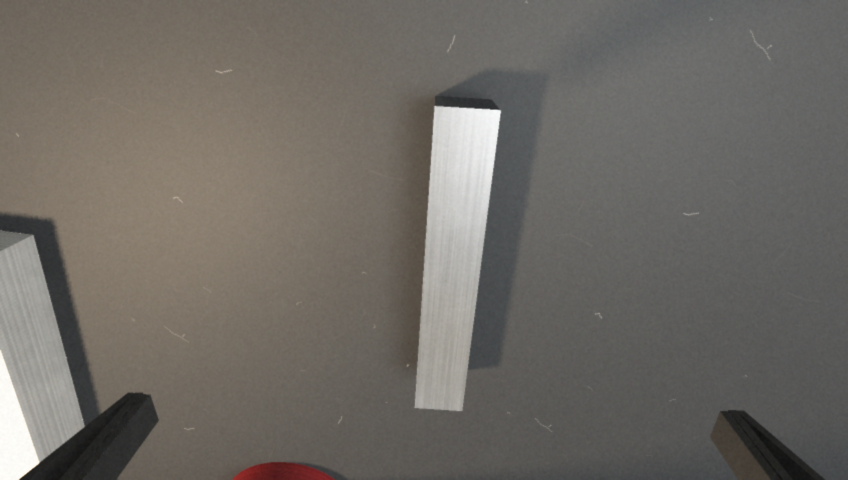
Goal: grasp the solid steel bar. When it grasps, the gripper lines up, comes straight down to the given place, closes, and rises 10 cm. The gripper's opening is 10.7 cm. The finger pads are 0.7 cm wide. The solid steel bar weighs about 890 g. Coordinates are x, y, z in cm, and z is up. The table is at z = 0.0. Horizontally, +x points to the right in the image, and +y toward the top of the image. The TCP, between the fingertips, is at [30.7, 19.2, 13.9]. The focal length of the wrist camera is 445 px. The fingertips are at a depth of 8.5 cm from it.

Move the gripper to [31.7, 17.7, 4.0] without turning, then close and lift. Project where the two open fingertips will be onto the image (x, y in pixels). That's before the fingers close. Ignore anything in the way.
[329, 250] and [592, 256]

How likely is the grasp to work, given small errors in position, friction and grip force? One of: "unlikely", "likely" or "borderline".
unlikely

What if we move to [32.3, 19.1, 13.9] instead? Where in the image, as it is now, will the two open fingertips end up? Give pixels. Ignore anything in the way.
[239, 411] and [800, 428]

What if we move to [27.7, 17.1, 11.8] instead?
[110, 401] and [523, 413]

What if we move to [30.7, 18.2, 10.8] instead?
[232, 347] and [636, 357]
